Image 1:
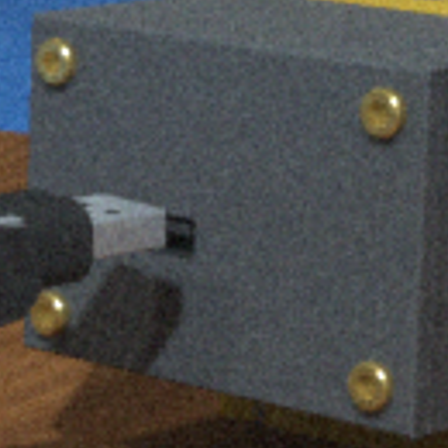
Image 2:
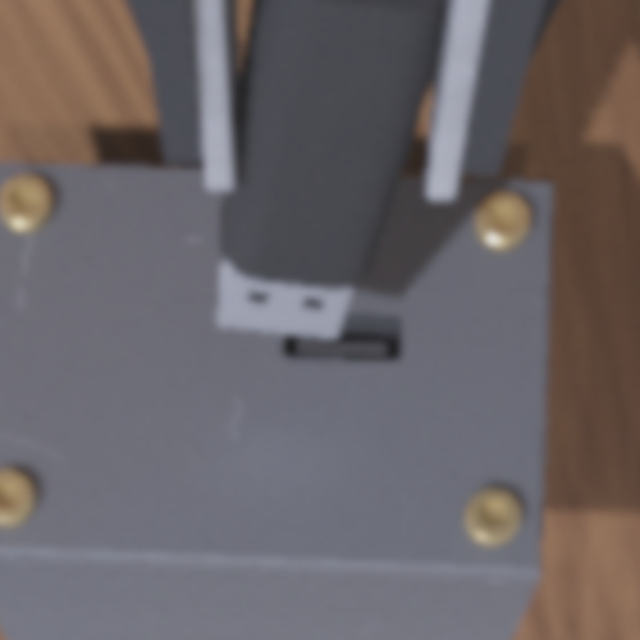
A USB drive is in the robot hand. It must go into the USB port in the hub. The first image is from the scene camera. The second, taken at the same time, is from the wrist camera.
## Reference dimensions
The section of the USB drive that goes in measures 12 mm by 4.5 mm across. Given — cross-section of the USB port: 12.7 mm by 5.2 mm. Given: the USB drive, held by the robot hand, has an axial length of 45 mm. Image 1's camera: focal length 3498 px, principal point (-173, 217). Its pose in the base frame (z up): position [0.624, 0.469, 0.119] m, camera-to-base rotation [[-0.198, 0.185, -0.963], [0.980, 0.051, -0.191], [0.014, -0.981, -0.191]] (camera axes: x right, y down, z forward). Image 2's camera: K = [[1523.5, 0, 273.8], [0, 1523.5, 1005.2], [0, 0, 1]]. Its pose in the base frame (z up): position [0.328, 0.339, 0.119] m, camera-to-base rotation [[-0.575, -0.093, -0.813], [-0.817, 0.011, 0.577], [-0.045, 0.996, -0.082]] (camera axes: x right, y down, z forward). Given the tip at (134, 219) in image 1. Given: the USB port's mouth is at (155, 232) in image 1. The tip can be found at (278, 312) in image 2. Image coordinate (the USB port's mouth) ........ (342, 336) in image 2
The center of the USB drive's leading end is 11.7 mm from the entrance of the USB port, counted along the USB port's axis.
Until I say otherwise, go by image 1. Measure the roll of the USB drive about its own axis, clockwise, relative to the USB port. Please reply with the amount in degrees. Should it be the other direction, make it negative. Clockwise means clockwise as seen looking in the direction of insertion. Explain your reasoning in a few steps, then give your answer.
Across its tip, its midline runs from (134, 201) to (134, 237)
Matched to the USB port, that would run from (134, 201) to (134, 237)
So it's rolled about 0°
Answer: 0

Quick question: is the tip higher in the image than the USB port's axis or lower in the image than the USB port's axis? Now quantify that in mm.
Higher, 2.1 mm

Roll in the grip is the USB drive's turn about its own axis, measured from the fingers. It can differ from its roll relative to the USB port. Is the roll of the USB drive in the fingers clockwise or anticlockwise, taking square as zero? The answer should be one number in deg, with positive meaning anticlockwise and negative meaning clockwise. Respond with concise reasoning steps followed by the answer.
Across its tip, its midline runs from (134, 201) to (134, 237)
Square in the fingers, that would run from (134, 201) to (134, 237)
So it's rolled about 0°
Answer: 0

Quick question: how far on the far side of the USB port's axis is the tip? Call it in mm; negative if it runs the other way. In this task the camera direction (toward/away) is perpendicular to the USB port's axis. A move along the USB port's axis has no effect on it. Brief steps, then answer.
Image 1: tip at (134, 219), USB port at (155, 232)
Image 2: tip at (278, 312), USB port at (342, 336)
Let g be the gap along the axis, d the offset away from image 1's camera, and s the offset downward in image 1
s ≈ -2.1 mm
In image 1 it looks 2.2 mm out along the axis: 0.66 g + 0.75 d = 2.2
In image 2 it looks -6.4 mm across the axis (right is positive): 0.95 d - 0.31 s = -6.4
Solving: g = 11.8 mm, d = -7.4 mm
Answer: -7.4

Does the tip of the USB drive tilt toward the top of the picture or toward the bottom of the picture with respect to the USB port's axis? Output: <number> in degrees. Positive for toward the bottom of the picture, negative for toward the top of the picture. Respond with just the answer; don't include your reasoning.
0

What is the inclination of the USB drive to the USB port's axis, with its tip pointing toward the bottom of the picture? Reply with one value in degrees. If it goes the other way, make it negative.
0

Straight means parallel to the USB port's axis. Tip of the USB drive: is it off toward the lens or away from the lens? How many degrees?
Toward the lens, 8°

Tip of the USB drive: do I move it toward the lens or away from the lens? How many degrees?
Away from the lens, 8°

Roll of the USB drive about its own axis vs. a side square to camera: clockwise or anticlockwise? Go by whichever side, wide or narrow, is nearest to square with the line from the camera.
Clockwise
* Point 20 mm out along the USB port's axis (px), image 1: (46, 253)
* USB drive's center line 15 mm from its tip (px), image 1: (37, 238)
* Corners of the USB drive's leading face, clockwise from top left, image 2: (219, 284), (339, 298), (337, 340), (217, 326)
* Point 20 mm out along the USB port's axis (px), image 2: (349, 225)
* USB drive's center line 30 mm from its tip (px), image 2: (329, 98)
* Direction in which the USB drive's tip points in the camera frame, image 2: [-0.13, 0.12, 0.98]
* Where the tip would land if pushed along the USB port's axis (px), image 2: (279, 371)
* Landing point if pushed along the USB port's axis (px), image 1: (197, 207)
